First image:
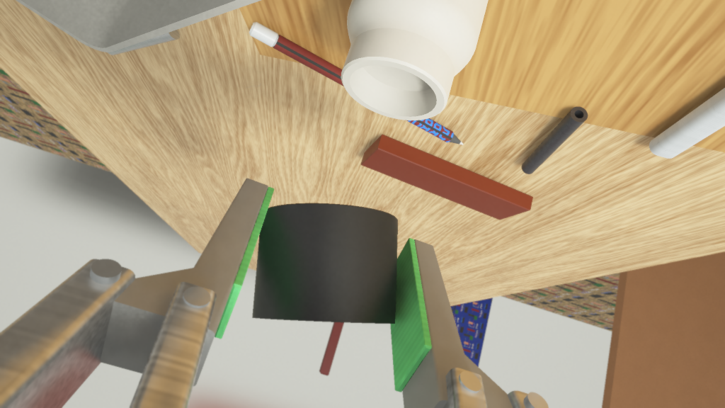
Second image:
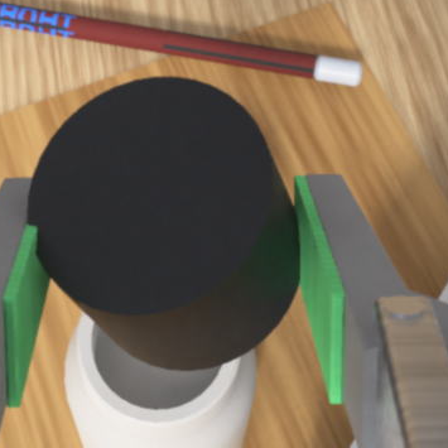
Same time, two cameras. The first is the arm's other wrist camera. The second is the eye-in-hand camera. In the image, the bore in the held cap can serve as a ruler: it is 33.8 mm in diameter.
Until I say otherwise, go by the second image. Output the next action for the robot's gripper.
Tilt the held cap's tail end 15 deg right, pivoting on its leading end. Shift the held cap 6.2 mm left and 0.8 mm to the near side. Then guide it straight on.
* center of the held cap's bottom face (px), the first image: [330, 217]
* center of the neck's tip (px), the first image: [392, 92]
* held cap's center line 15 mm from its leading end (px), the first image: [327, 273]
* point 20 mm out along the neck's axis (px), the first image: [374, 153]
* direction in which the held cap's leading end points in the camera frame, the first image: [0.04, -0.98, 0.22]
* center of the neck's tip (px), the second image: [159, 338]
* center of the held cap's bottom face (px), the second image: [193, 255]
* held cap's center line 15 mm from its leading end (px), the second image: [169, 220]
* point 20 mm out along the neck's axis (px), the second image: [157, 304]
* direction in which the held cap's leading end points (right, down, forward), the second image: [0.25, 0.57, 0.78]
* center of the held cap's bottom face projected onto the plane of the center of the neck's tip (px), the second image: [190, 333]
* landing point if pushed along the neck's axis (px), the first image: [372, 85]
